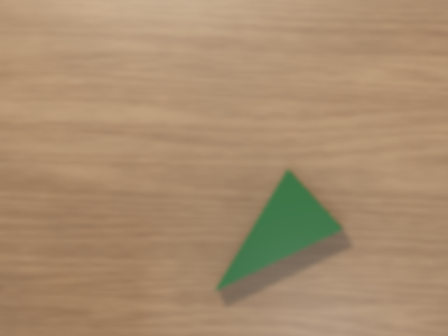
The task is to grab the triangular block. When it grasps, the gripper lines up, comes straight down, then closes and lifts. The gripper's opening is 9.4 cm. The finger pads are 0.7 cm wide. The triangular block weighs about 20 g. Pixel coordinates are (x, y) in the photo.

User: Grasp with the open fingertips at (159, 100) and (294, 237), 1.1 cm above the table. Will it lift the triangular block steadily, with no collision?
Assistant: No.
